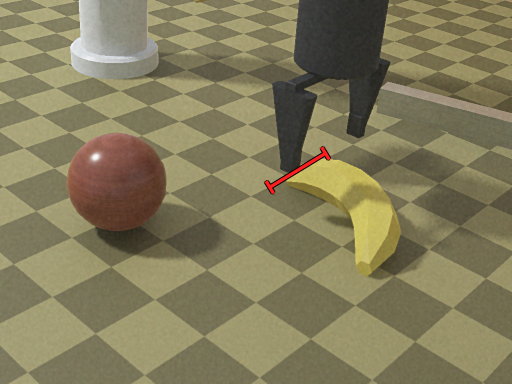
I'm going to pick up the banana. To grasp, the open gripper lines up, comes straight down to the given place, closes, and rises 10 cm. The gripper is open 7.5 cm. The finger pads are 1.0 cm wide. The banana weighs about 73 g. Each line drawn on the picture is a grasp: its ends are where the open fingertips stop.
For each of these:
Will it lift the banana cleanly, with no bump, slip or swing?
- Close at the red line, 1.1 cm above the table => No
